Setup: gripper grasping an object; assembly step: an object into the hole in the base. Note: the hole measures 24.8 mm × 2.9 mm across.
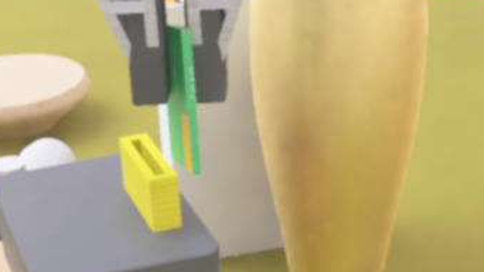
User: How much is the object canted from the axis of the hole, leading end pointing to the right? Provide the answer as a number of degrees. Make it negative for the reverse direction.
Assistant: 0

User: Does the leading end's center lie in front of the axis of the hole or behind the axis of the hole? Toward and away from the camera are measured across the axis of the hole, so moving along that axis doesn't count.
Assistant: in front

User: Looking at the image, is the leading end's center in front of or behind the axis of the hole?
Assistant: in front

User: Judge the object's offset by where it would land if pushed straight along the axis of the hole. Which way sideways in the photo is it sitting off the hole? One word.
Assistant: right

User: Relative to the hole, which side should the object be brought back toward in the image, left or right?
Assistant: Left

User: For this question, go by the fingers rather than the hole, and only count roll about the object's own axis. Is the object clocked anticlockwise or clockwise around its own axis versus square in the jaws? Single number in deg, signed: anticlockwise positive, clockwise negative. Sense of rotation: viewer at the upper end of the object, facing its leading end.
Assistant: 18

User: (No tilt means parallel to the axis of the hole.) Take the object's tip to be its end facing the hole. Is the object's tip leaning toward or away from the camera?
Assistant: It's leaning toward the camera.

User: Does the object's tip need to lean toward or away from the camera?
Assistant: It needs to lean away from the camera.
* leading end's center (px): (185, 165)
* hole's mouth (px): (147, 155)
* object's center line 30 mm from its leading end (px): (174, 34)
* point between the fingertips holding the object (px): (180, 95)
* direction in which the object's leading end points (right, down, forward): [0.08, 0.93, 0.35]
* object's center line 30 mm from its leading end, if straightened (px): (176, 39)
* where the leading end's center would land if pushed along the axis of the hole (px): (186, 180)
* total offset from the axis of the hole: 19.1 mm
